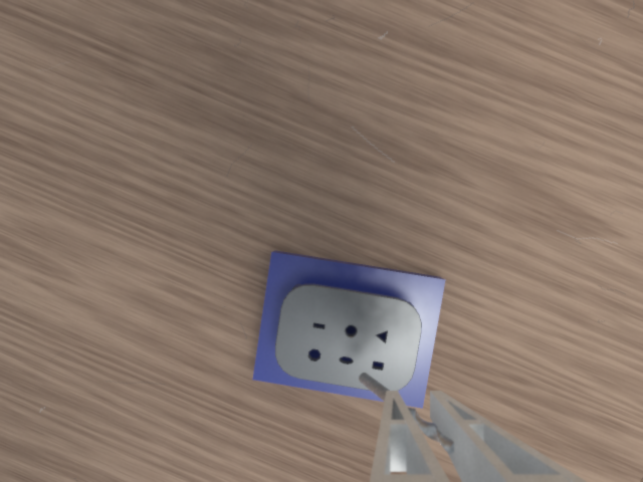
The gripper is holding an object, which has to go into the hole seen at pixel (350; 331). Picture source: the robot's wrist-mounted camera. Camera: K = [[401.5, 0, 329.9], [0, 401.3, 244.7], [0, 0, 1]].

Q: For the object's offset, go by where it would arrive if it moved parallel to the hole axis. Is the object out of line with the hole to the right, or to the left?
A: right
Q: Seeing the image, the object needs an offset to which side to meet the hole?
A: The left
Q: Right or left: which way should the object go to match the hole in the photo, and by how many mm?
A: Left, 3.4 mm
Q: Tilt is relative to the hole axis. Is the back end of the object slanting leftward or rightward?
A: It slants rightward.
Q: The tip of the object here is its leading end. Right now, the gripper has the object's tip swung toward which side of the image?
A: Left
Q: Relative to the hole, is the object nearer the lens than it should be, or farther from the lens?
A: Farther
